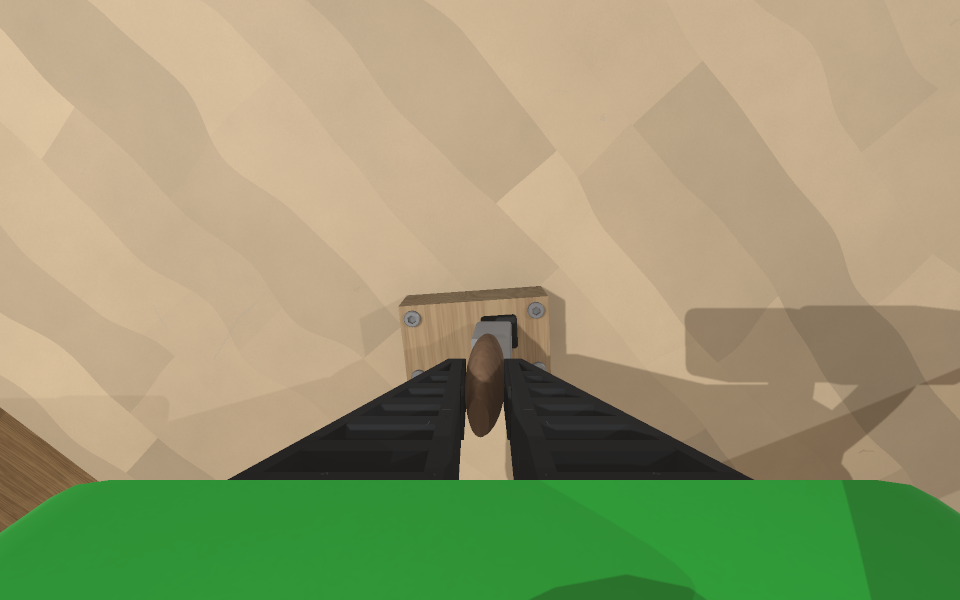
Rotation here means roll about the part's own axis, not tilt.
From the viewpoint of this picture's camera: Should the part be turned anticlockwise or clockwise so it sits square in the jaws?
Clockwise
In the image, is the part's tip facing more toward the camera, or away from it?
Away
